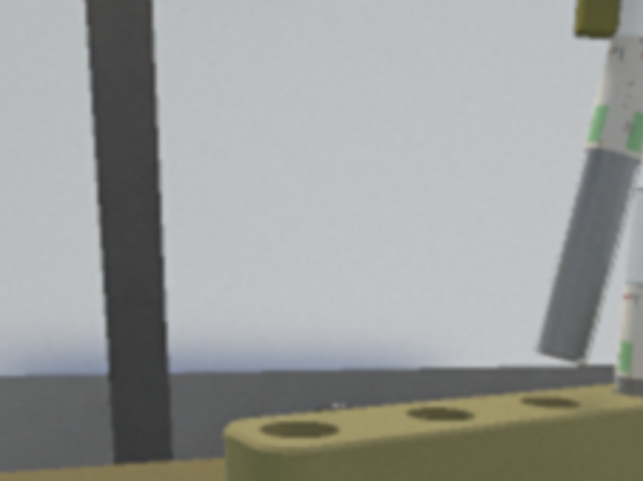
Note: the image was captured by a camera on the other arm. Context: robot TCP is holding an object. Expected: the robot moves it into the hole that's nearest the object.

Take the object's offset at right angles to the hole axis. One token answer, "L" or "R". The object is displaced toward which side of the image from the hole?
R
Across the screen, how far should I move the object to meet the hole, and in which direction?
1.7 mm to the left
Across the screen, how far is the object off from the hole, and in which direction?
1.7 mm to the right
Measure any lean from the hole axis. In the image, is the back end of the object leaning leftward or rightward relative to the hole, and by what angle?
Rightward, 10°
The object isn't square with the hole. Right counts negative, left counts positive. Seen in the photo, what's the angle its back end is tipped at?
-10°
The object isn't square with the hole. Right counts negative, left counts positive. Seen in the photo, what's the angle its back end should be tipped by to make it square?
10°
